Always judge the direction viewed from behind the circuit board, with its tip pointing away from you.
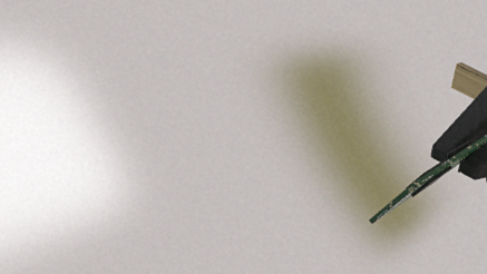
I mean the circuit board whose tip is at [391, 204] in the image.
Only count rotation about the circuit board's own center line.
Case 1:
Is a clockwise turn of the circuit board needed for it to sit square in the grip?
yes
